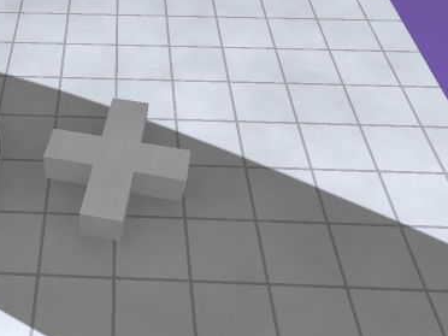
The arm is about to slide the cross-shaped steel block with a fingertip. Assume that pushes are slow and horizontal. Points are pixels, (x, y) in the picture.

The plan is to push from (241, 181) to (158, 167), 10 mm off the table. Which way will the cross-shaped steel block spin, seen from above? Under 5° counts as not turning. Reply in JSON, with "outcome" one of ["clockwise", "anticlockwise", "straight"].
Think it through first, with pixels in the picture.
In the picture, it goes mostly left.
The center of mass is at (116, 164).
The push's line passes through the center of mass.
Pushing left, through the center of mass, slides it with almost no turn.
Answer: {"outcome": "straight"}
